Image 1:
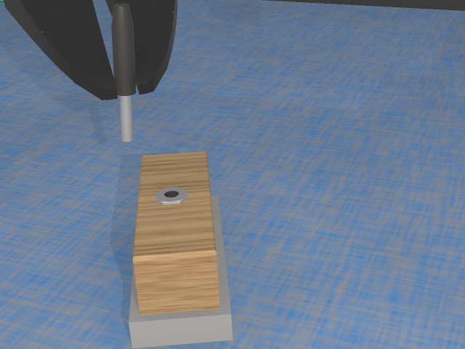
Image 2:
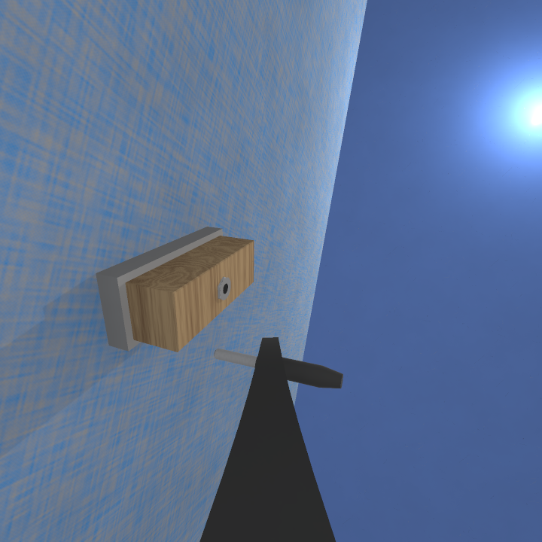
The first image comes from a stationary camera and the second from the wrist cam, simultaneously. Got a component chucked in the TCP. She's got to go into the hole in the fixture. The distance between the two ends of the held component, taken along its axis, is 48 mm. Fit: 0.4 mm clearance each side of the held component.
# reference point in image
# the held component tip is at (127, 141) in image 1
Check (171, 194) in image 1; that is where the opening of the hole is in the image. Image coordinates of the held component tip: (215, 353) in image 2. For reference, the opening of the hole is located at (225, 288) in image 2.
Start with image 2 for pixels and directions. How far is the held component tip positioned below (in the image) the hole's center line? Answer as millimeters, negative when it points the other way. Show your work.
Tip at (215, 353), hole at (225, 288)
Gap along the axis ≈ 9.0 mm
Pushed straight in, it lands at (195, 347)
Its miss has a component of 64.1 px down in the image
Scale that way ≈ 2.44 px/mm
Offset = 64.1 / 2.44 = 26.3 mm
=> +26.3
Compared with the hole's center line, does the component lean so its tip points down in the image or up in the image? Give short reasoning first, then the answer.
Tip at (215, 353)
30 mm back along its center line: (290, 369)
If it were straight, that would be at (290, 373)
The difference has a component of 4.1 px up in the image
At about 2.95 px/mm, that's 4.1 / 2.95 = 1.4 mm
Its back end leans asin(1.4 / 30) = 3° that way, so its tip points down in the image
=> down
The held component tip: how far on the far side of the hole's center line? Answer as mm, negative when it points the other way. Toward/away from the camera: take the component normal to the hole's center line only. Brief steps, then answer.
Image 2: tip at (215, 353), hole at (225, 288)
Image 1: tip at (127, 141), hole at (171, 194)
Let g be the gap along the axis, d the offset away from image 2's camera, and s the offset downward in image 2
s ≈ 26.3 mm
In image 2 it looks 1.5 mm out along the axis: 0.9 g + 0.43 d - 0.04 s = 1.5
In image 1 it looks 20.0 mm out along the axis: 0.88 g - 0.37 d + 0.28 s = 20.0
Solving: g = 9.0 mm, d = -12.8 mm
=> -12.8
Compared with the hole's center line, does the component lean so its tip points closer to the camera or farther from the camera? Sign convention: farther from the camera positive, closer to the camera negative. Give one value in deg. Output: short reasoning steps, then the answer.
If it were straight, the component would be seen about 66° from end-on
It's seen about 62° from end-on
Its back end leans 66 - 62 = 4° closer to the camera, so its tip points farther from the camera
=> +4
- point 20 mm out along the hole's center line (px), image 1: (166, 138)
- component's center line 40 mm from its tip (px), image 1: (122, 28)
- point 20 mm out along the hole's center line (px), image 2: (267, 297)
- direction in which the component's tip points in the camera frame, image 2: [-0.93, -0.10, 0.35]
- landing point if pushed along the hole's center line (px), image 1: (130, 164)
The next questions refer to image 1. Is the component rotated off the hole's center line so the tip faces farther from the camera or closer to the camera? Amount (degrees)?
closer, 1°
